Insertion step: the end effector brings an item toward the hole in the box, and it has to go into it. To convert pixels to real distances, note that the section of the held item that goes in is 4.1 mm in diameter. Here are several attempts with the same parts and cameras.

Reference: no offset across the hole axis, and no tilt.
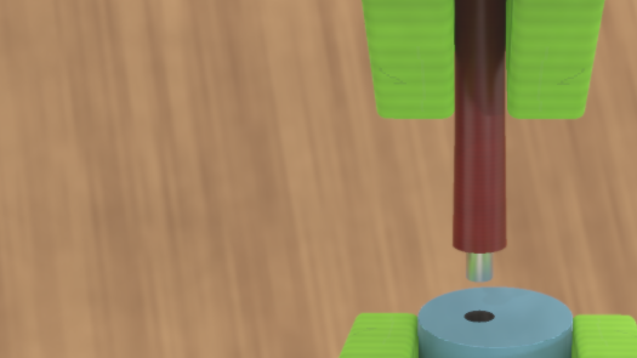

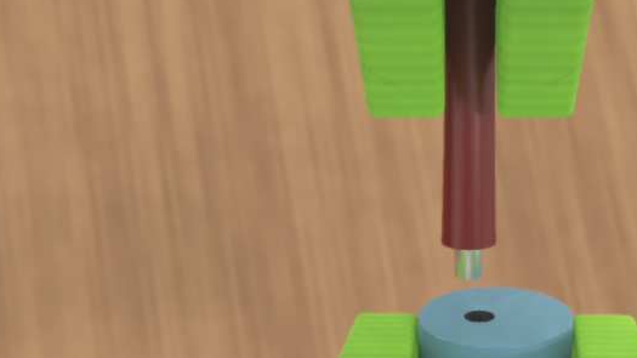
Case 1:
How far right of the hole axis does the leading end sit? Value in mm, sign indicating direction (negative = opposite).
-1.6

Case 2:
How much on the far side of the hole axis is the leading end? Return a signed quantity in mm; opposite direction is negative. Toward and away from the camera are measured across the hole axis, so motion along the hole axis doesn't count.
-0.5

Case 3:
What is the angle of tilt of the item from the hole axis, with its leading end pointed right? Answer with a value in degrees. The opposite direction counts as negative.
-0.4

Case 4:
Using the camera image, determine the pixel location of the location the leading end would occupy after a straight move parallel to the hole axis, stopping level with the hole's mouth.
(468, 317)

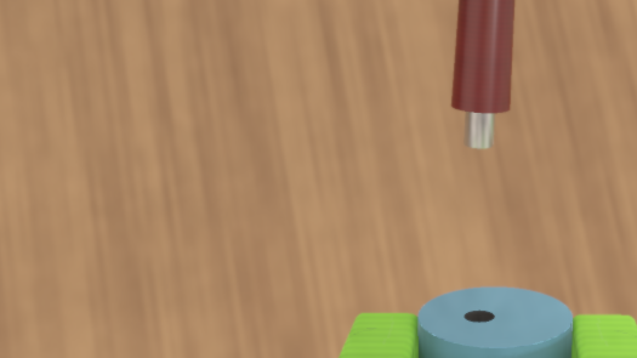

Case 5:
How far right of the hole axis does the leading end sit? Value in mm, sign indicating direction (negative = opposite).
-0.2

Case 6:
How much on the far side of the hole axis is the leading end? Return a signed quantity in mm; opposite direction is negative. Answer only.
-3.6

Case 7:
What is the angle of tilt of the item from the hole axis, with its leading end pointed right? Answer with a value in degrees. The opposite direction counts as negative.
-3.2

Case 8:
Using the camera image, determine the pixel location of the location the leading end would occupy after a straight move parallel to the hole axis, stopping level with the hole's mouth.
(478, 325)

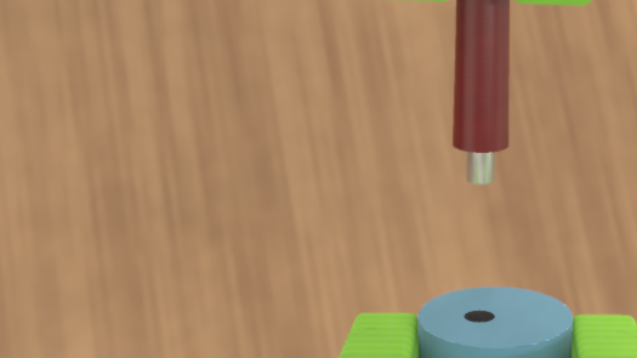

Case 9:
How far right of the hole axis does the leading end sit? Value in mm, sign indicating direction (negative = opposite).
0.1

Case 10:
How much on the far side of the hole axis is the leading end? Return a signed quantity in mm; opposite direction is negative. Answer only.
0.3

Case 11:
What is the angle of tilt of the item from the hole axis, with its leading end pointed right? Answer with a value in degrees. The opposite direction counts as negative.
-0.6

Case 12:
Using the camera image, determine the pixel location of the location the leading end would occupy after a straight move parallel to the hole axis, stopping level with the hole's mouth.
(479, 315)

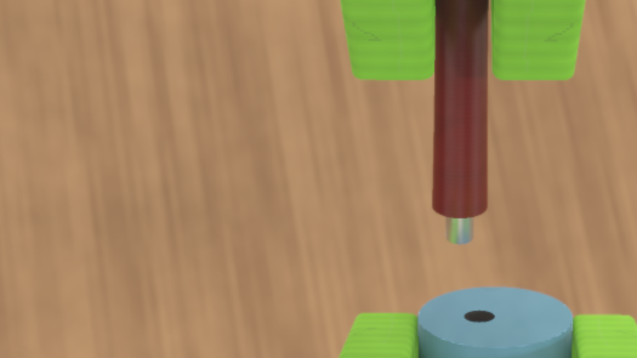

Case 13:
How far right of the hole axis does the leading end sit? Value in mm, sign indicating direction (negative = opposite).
-2.9

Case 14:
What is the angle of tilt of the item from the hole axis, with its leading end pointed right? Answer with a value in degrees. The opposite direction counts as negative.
-0.9

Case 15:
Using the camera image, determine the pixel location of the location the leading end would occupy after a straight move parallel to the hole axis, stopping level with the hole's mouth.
(459, 316)

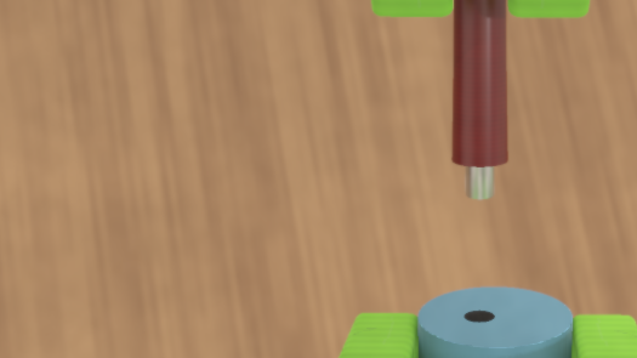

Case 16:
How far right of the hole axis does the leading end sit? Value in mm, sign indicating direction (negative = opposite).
0.0

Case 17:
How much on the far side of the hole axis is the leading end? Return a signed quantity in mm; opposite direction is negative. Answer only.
0.0

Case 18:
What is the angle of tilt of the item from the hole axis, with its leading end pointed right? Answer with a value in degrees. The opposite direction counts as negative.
0.2

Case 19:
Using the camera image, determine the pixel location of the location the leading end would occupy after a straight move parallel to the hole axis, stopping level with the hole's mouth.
(479, 316)
